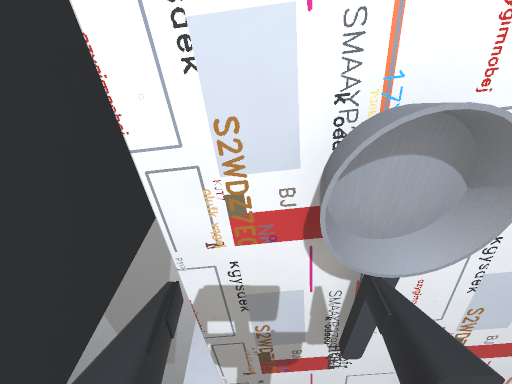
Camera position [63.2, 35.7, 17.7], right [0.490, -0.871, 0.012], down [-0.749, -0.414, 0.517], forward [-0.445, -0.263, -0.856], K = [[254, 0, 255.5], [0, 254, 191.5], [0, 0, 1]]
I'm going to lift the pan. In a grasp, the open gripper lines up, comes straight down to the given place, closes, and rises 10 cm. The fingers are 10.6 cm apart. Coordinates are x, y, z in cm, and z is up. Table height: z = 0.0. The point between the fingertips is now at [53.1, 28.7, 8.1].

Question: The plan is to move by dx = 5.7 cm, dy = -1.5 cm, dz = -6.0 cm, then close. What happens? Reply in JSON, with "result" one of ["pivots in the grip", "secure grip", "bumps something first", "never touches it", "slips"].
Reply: {"result": "pivots in the grip"}

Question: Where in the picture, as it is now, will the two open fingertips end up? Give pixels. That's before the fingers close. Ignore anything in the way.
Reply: [252, 176] and [406, 173]

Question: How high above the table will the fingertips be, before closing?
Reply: 2.2 cm
